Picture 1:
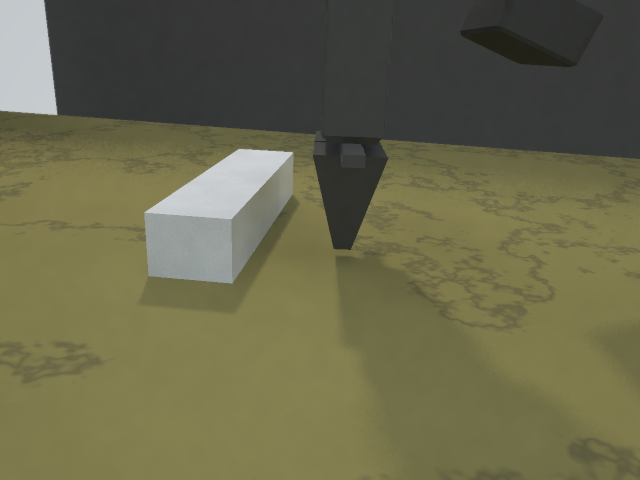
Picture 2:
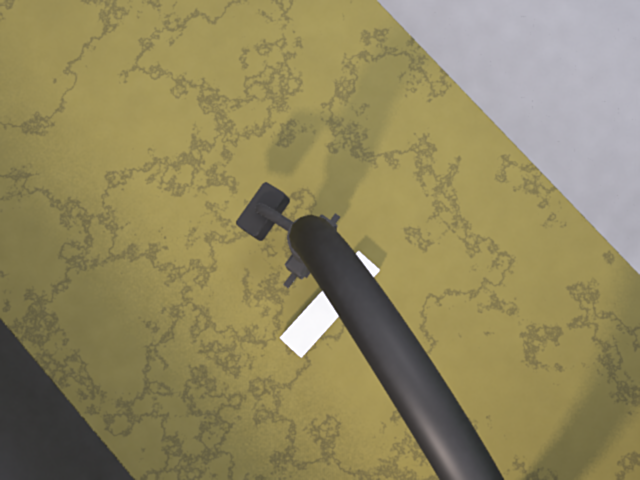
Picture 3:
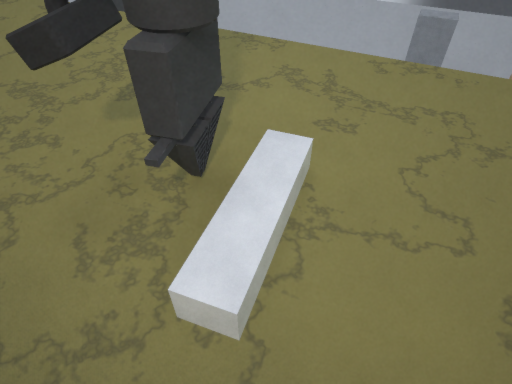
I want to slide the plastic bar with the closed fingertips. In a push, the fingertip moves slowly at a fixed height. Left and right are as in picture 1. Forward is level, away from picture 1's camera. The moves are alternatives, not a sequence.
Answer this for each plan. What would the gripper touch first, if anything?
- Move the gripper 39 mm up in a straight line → Nothing
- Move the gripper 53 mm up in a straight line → Nothing
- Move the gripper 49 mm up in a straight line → Nothing
